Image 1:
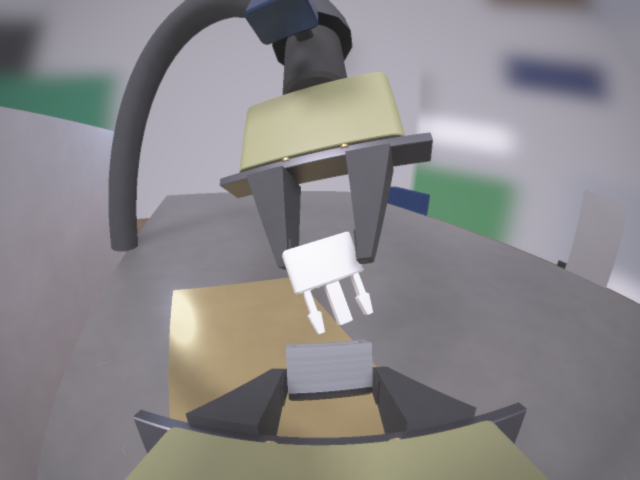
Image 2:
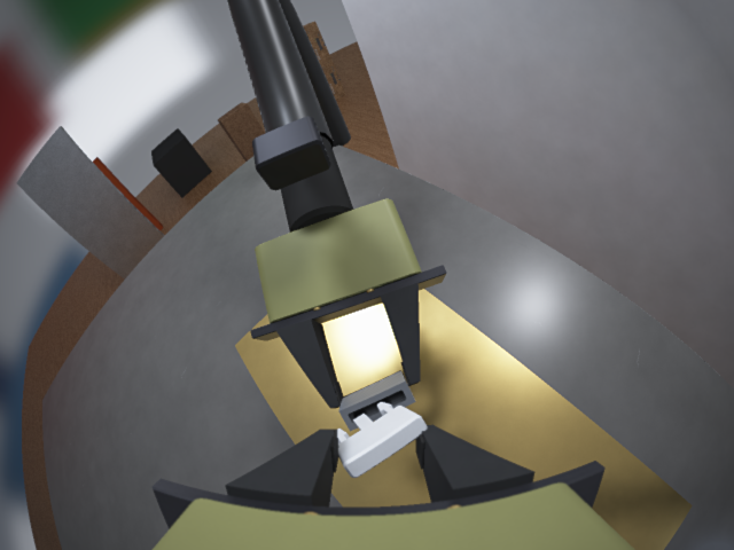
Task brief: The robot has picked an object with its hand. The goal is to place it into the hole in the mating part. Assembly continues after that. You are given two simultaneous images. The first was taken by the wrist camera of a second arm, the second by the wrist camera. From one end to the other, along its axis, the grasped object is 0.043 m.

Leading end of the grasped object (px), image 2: (361, 421)
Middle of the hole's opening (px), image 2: (377, 407)
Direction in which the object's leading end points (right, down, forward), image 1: [0.34, 0.92, -0.20]
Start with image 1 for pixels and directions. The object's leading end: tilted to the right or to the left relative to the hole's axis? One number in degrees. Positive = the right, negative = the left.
+17.2
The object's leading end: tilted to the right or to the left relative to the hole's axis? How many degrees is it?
Right, 17.2 degrees
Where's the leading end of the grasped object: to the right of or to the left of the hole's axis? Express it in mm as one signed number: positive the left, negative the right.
-9
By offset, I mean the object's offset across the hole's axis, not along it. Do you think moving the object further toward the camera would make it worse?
No
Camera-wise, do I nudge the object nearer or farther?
nearer
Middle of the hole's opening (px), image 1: (327, 344)
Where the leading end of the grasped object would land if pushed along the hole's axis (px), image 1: (346, 342)
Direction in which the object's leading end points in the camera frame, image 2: [-0.25, 0.20, 0.95]
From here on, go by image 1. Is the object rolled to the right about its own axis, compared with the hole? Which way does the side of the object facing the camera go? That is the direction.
Yes
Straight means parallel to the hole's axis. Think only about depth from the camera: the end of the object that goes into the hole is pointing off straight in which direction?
Away from the camera
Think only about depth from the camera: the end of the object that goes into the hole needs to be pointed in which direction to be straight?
Toward the camera
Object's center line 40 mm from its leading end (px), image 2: (385, 446)
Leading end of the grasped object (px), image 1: (345, 322)
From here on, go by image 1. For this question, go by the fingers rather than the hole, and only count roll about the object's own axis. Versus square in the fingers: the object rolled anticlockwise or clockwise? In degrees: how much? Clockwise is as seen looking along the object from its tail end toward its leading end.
Anticlockwise, 28.9 degrees
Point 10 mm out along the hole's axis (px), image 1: (326, 324)
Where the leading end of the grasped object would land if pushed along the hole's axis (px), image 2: (361, 413)
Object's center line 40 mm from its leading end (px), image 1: (317, 247)
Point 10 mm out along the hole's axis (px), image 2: (377, 414)
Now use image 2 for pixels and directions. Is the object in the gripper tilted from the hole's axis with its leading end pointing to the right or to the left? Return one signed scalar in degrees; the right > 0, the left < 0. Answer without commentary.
-15.4
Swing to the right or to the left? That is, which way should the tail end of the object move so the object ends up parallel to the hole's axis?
Left
